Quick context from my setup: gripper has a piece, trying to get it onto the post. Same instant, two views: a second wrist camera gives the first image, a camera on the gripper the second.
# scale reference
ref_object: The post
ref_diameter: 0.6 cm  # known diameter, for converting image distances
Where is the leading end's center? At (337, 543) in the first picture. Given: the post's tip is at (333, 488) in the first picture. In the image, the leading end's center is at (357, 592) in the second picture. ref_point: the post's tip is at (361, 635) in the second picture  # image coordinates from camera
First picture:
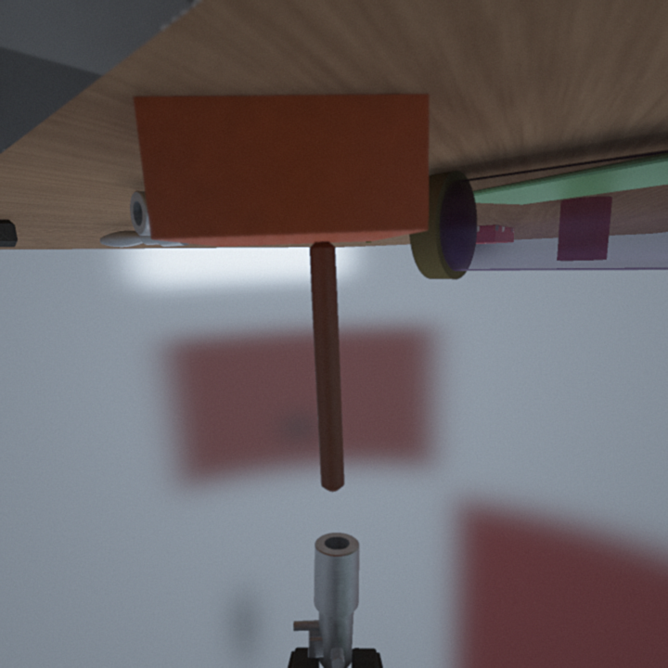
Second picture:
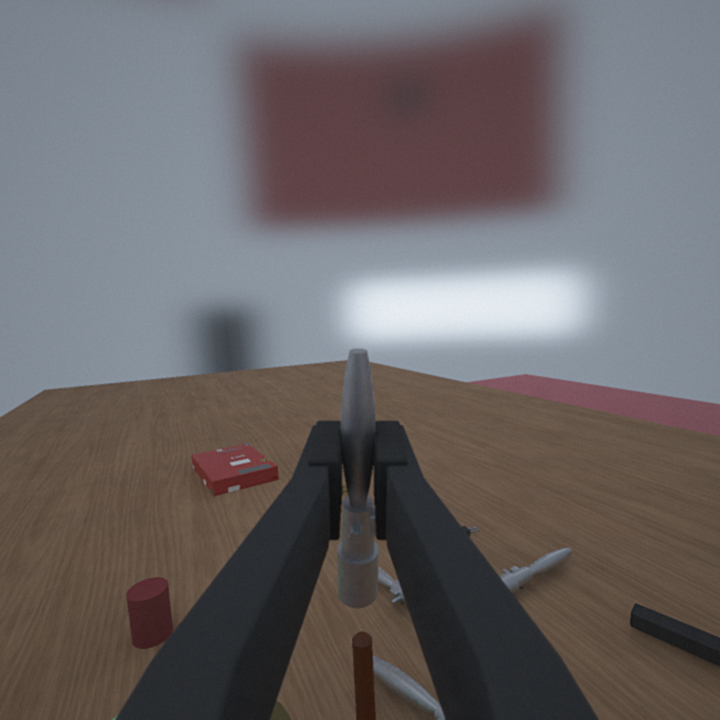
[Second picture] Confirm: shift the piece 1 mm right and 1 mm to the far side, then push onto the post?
Not yet. Tilt the piece's rear end 2° left and 11° to the far side, pivoting on its leading end. Then make that move, and guide it straight on.
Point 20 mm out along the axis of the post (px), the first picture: (336, 557)
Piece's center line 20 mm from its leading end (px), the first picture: (336, 620)
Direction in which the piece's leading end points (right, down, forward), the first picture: [0.01, -1.00, -0.02]
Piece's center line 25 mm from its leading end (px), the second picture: (357, 519)
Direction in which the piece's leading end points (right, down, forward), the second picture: [-0.01, 0.95, 0.31]
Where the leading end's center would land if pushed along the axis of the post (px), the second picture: (360, 638)
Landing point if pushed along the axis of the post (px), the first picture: (334, 491)
